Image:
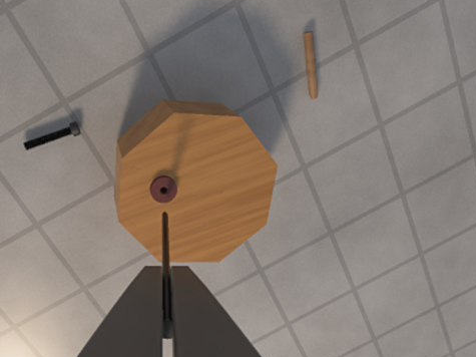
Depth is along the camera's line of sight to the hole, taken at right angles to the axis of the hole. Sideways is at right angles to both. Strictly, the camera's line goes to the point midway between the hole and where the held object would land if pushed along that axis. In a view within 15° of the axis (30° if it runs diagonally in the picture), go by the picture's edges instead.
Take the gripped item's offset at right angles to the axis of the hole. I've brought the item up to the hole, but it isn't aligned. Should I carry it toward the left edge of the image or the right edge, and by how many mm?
The right edge, 3.2 mm
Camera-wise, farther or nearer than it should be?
Farther
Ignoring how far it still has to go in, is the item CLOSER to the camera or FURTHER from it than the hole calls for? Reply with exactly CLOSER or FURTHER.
FURTHER
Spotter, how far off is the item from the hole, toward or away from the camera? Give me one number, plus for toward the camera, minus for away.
-7.2 mm
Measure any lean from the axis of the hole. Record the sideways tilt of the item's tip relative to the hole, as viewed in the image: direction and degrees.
Right, 8°
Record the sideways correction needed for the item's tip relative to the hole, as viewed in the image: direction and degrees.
Left, 8°
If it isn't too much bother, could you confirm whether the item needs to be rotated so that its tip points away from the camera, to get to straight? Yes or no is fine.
No
